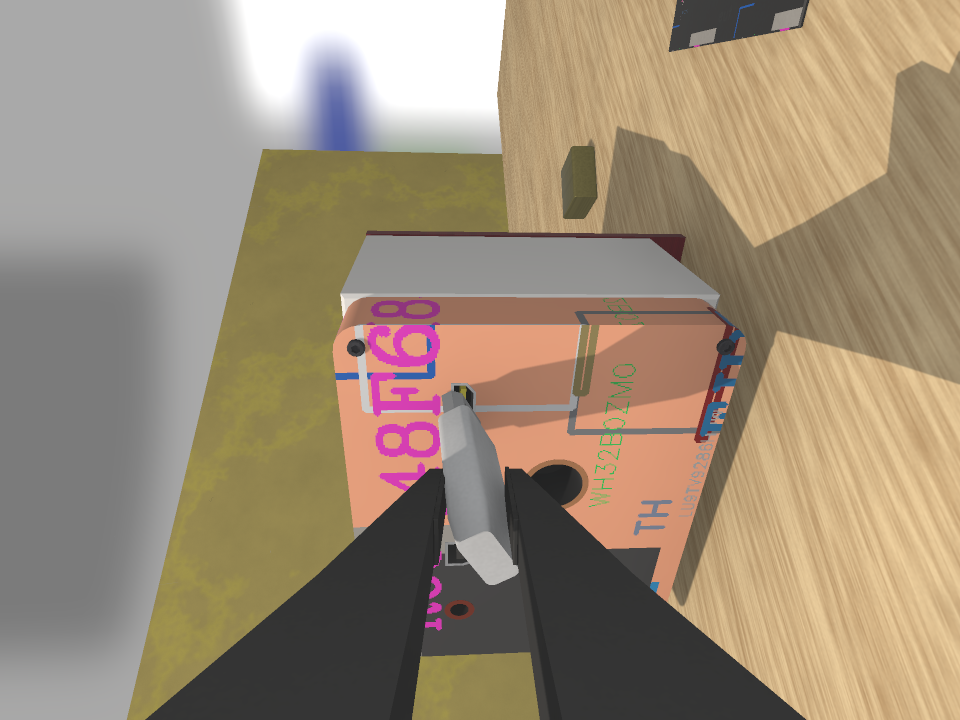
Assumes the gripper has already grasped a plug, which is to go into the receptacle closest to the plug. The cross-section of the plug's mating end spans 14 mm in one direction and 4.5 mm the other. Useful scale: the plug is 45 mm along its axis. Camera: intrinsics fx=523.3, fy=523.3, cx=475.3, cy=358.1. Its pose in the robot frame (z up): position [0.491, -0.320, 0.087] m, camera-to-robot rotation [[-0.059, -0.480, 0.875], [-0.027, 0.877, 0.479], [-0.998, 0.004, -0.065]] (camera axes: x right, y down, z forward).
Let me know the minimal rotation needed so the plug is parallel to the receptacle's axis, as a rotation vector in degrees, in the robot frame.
[0, 4, 0]
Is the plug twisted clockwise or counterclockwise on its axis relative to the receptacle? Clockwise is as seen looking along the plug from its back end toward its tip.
counterclockwise
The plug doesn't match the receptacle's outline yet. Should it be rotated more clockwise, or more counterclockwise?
It should be rotated more clockwise.
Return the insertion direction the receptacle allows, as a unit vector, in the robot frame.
[1.00, 0.00, 0.00]
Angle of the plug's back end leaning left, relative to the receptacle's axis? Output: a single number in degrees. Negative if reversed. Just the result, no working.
-3
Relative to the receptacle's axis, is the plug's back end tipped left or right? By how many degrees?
right, 3°
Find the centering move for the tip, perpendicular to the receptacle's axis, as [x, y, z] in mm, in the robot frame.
[0.0, 0.0, 0.0]
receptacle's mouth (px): [463, 409]
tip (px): [463, 411]
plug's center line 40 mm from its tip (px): [485, 537]
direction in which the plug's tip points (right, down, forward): [-0.12, -0.49, 0.87]
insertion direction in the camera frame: [-0.06, -0.48, 0.88]
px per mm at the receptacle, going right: 4.0
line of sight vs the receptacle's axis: 34°
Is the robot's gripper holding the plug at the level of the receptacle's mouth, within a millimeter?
yes
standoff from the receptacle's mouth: 0 mm
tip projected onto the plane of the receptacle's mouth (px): [463, 410]
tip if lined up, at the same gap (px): [463, 410]
